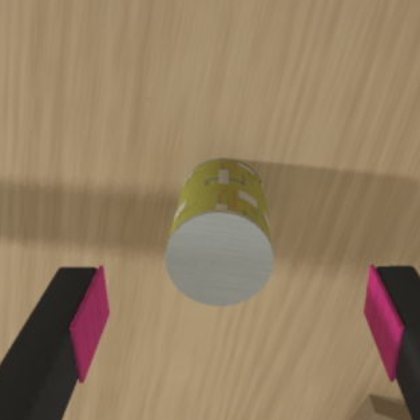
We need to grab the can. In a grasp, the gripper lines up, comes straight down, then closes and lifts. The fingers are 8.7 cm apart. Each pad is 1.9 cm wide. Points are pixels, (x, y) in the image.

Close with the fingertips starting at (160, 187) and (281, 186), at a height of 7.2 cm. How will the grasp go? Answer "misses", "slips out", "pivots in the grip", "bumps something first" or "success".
slips out
